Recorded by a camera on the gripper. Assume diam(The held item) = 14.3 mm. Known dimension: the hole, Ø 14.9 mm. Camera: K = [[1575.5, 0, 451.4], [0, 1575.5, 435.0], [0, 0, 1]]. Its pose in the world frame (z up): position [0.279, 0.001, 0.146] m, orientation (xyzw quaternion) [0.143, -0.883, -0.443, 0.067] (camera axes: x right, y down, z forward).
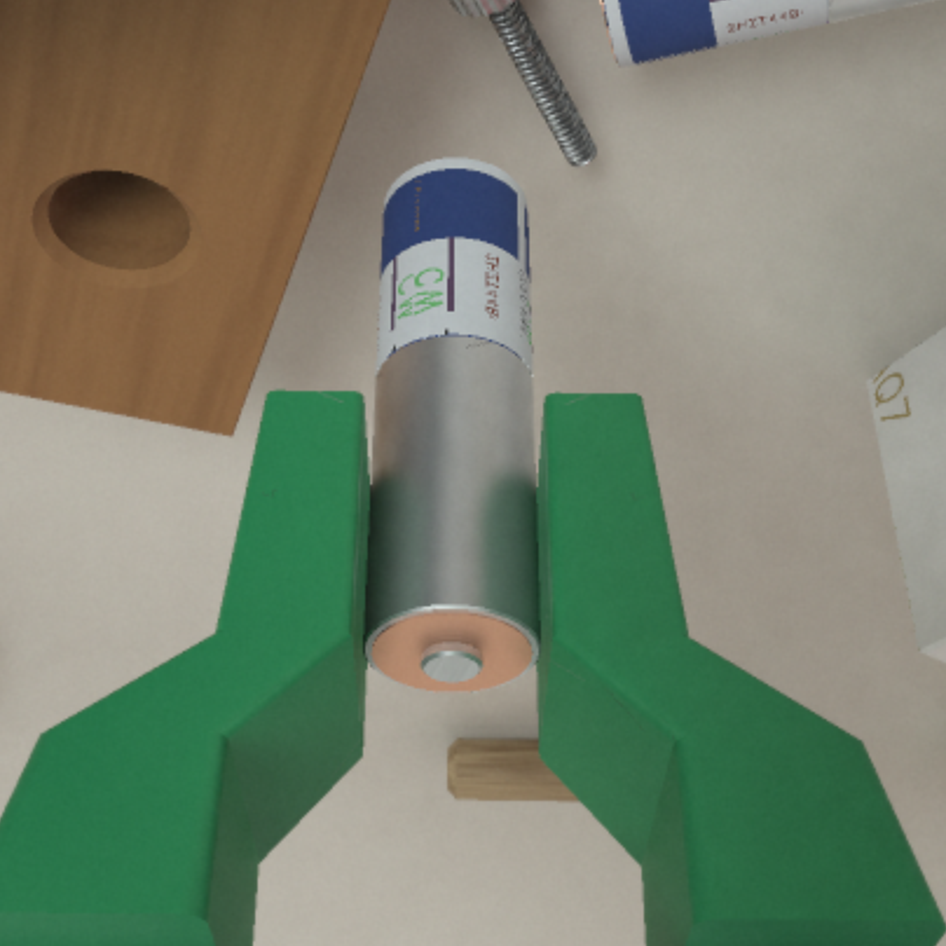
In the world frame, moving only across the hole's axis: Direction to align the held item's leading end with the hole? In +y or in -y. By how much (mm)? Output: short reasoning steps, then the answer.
Move right ≈ -33.8 mm, along [-0.99, -0.16, 0.00]
Move away from the camera ≈ 13.5 mm, along [-0.16, 0.99, 0.00]
y: -33.8 × -0.16 + 13.5 × 0.99 = 18.8 mm
So: +y, 18.8 mm
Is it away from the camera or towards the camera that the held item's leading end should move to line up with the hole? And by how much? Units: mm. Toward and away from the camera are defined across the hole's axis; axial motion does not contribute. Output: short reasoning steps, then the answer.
Tip at (455, 208), hole at (117, 231)
Gap along the axis ≈ 4.4 mm
Pushed straight in, it lands at (456, 177)
Its miss has a component of 93.1 px towards the camera
Scale that way ≈ 6.91 px/mm
Offset = 93.1 / 6.91 = 13.5 mm
So: Away, 13.5 mm
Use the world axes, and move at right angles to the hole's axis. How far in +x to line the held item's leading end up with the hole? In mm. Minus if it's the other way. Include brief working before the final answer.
Move right ≈ -33.8 mm, along [-0.99, -0.16, 0.00]
Move away from the camera ≈ 13.5 mm, along [-0.16, 0.99, 0.00]
x: -33.8 × -0.99 + 13.5 × -0.16 = 31.3 mm
So: 31.3
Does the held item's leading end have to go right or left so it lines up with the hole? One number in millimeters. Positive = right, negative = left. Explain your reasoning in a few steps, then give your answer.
Tip at (455, 208), hole at (117, 231)
Gap along the axis ≈ 4.4 mm
Pushed straight in, it lands at (456, 177)
Its miss has a component of 330.9 px right
Scale that way ≈ 9.8 px/mm
Offset = 330.9 / 9.8 = 33.8 mm
So: -33.8
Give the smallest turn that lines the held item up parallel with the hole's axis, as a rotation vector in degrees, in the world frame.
[0, 0, 0]
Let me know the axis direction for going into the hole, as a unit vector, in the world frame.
[0.00, 0.00, -1.00]
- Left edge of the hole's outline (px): (45, 223)
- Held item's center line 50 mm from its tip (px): (451, 654)
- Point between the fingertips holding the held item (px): (453, 470)
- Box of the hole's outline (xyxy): [45, 180, 188, 279]
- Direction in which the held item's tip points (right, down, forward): [0.01, -0.80, 0.60]
